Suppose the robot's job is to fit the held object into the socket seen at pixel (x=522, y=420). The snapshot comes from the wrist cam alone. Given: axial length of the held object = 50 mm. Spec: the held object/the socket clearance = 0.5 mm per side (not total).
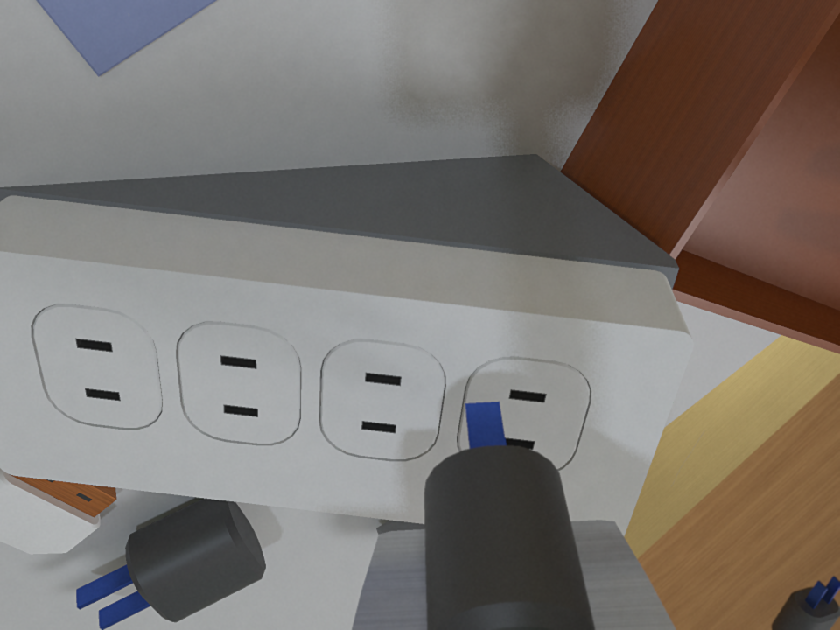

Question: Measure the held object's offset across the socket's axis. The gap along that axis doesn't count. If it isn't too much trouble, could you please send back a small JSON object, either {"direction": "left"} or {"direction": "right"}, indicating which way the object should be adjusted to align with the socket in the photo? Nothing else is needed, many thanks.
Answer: {"direction": "right"}
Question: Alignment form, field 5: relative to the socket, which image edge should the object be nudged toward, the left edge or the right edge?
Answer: Right edge
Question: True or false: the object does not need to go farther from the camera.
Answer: False
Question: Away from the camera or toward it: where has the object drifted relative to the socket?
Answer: Toward it
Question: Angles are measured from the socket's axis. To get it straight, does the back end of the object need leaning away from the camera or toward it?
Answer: Toward the camera
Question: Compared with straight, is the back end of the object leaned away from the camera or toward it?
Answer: Away from the camera
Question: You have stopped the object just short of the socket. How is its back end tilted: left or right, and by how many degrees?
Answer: Right, 4.4°
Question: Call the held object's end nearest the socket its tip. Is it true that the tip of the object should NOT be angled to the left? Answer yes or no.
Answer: yes
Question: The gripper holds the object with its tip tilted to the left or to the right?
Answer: The tip is tilted to the left.
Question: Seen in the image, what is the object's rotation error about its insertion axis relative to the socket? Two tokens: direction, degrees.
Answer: anticlockwise 9.3
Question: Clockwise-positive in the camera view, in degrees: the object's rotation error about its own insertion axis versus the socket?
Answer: -9.3°
